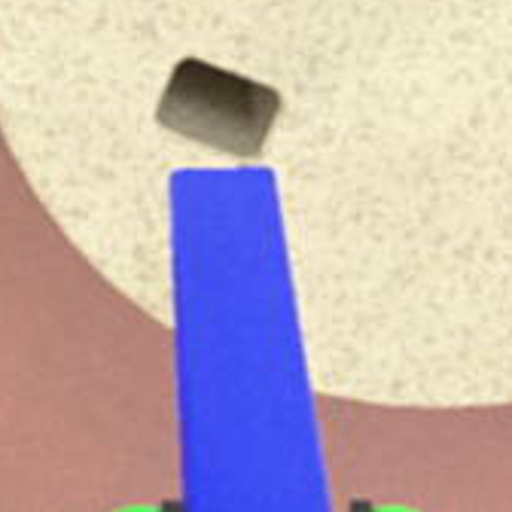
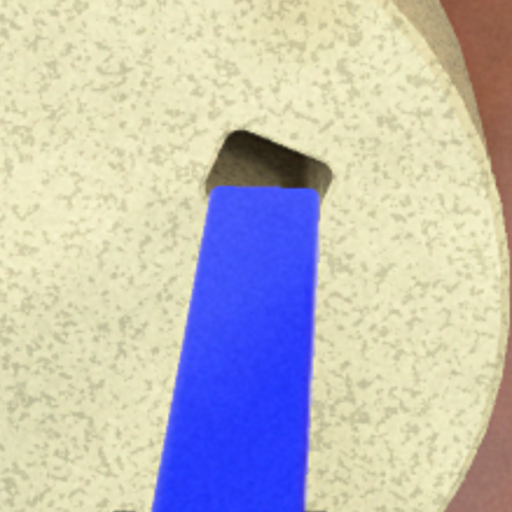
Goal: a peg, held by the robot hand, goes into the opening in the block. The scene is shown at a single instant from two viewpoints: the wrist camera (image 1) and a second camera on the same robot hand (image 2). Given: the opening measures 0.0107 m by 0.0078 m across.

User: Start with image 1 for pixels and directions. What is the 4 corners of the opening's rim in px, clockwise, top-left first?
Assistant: (181, 53), (287, 95), (254, 166), (149, 125)

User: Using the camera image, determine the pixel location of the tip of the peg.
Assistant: (222, 199)

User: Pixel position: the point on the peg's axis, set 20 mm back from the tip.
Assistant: (234, 310)

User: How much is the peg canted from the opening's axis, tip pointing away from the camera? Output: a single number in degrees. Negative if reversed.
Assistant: -1

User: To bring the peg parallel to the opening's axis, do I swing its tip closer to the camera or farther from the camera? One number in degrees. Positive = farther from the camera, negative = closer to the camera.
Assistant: 1

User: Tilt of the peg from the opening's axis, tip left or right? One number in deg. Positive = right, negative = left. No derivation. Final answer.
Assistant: -2

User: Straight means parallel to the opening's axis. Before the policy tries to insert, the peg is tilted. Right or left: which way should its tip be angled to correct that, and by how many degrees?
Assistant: Right, 2 degrees

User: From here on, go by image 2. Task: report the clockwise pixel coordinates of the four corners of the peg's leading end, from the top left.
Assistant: (209, 184), (320, 187), (319, 257), (209, 254)

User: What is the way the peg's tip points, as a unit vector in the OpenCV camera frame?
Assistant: [0.07, -0.29, 0.95]

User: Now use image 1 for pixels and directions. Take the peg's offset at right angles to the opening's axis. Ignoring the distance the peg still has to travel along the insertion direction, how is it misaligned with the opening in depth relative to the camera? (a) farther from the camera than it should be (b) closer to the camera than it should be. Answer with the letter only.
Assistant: a

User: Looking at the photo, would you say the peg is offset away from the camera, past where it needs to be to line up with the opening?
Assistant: Yes

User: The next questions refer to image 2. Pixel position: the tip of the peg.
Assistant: (264, 220)

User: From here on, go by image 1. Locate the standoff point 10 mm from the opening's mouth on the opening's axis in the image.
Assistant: (219, 153)

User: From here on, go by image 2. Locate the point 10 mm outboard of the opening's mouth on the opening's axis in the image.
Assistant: (267, 228)

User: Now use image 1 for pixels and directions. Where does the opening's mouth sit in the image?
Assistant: (218, 110)

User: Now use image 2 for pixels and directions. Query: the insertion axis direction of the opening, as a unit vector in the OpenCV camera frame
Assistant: [0.03, -0.30, 0.95]

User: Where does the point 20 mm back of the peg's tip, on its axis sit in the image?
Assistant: (252, 323)

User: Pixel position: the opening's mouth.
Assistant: (268, 184)

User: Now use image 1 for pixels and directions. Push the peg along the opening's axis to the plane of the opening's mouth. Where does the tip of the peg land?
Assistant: (220, 135)

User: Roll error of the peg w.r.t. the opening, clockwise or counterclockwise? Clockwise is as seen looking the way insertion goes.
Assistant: counterclockwise

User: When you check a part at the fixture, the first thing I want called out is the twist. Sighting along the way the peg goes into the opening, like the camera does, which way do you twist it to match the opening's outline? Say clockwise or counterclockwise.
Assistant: clockwise

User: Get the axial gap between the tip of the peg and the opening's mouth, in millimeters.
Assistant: 14.2

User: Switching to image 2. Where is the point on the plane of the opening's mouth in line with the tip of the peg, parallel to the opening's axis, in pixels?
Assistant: (266, 158)

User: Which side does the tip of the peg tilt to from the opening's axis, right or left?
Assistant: right

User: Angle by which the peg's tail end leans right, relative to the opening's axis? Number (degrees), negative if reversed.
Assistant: -2

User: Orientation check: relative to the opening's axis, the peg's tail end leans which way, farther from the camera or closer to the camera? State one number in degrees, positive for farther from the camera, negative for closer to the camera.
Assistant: -1

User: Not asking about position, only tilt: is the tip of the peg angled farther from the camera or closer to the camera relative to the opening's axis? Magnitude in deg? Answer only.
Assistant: 1° farther
